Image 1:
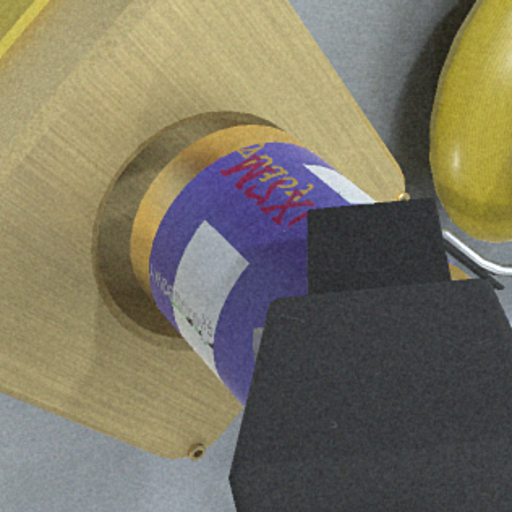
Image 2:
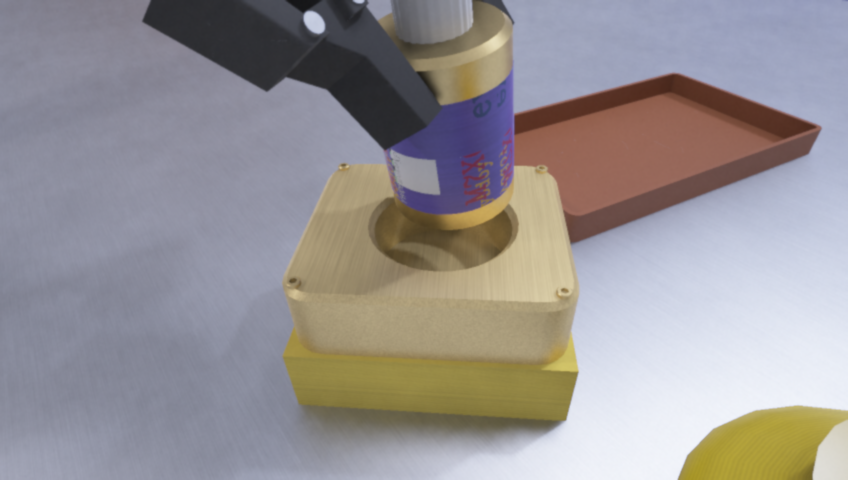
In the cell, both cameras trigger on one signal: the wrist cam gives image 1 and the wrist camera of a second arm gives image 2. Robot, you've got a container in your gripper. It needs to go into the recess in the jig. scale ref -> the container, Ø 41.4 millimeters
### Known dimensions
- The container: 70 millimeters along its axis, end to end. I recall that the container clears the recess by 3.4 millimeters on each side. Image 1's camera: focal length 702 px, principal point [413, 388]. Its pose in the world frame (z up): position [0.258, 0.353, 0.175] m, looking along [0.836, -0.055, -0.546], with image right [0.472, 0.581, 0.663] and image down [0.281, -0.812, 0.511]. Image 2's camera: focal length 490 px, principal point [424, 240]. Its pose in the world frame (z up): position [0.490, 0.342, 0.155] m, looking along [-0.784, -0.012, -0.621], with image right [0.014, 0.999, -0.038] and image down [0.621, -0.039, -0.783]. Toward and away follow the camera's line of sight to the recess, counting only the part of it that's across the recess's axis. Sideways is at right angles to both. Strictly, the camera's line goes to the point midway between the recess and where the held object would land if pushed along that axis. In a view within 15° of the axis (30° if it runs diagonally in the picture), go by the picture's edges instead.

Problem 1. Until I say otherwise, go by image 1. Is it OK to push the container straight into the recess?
No. Swing the container's tail end 5.4° up in the image and 7.0° closer to the camera, pivoting on its leading end. Move the container 3.9 mm down in the image and 6.6 mm farther from the camera. Then guide it straight in.
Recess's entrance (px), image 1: [219, 240]
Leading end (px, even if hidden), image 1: [228, 223]
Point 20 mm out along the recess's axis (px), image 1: [272, 282]
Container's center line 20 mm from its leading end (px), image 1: [287, 280]
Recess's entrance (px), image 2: [442, 221]
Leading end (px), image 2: [453, 192]
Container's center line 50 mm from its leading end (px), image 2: [437, 54]
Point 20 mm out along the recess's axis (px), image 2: [442, 171]
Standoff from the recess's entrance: 7.6 mm
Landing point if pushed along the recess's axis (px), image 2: [453, 210]
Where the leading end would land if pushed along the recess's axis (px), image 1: [208, 208]
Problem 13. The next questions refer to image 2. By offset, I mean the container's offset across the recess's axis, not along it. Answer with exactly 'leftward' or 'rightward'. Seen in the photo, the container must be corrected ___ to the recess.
leftward
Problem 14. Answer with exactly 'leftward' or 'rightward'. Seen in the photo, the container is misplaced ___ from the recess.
rightward
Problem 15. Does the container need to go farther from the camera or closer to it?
Closer to the camera, by 6.6 mm.
